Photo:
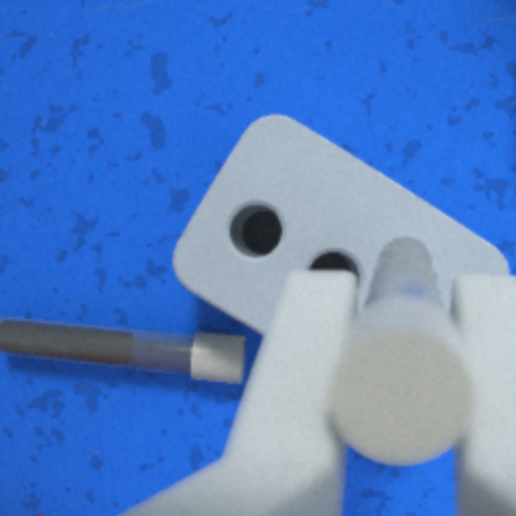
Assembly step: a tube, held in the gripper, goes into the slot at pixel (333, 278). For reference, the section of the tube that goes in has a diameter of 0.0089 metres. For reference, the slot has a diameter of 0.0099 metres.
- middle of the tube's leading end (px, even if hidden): (405, 263)
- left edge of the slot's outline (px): (307, 278)
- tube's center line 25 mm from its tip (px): (404, 296)
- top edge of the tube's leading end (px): (405, 238)
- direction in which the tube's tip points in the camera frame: [0.00, -0.27, 0.96]
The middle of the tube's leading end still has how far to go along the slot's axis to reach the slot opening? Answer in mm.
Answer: Can't tell exactly when looking along the axis: probably 15 to 28 mm. A look from the side would settle it.
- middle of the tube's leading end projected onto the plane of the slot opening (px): (390, 259)
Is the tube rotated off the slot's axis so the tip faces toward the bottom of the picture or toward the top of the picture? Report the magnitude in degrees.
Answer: 7° up
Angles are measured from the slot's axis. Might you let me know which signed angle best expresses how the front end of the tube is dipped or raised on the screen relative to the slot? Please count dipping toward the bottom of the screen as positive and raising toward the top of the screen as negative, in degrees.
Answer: -7°
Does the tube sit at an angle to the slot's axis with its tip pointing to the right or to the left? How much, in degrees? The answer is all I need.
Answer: 9° right
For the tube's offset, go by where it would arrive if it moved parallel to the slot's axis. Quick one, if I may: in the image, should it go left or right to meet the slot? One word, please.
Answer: left
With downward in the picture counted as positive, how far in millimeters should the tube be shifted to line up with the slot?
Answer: +3.4 mm
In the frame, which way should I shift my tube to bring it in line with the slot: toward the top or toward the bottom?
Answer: bottom
